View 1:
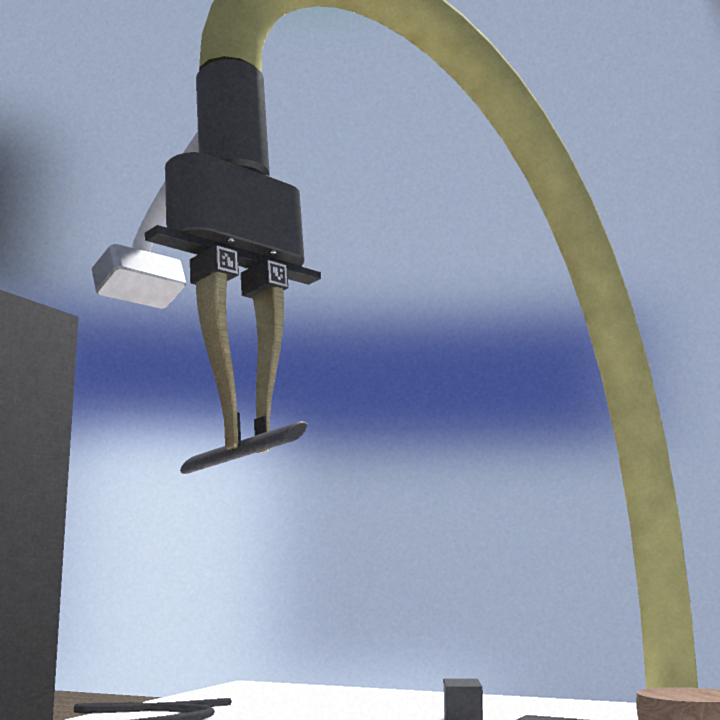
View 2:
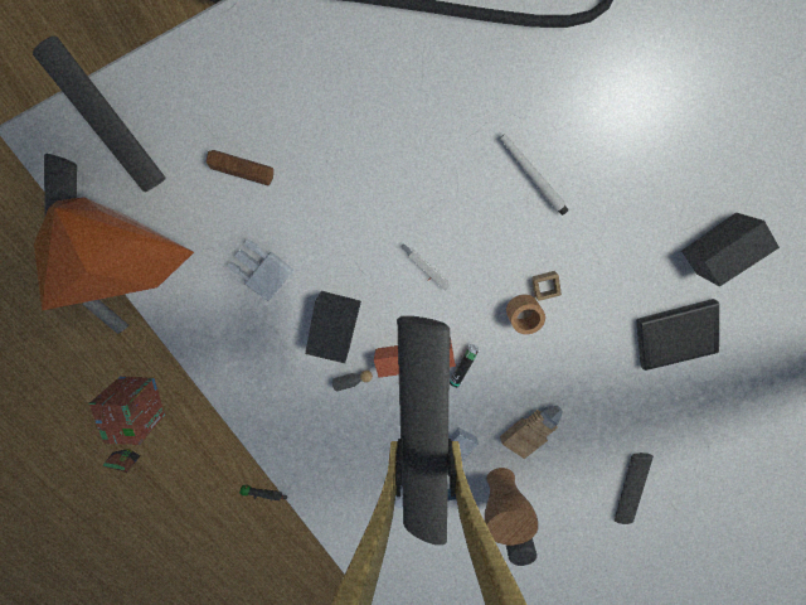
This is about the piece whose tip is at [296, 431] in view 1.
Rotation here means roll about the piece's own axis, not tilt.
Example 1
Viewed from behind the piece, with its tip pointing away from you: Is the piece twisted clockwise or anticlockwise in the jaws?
Clockwise

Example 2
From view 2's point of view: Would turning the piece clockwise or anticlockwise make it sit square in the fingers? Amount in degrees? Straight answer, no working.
Anticlockwise, 30.8 degrees

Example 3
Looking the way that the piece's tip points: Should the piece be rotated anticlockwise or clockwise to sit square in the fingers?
Anticlockwise

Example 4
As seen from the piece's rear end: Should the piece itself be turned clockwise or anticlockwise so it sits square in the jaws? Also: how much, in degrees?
Anticlockwise, 30.8 degrees
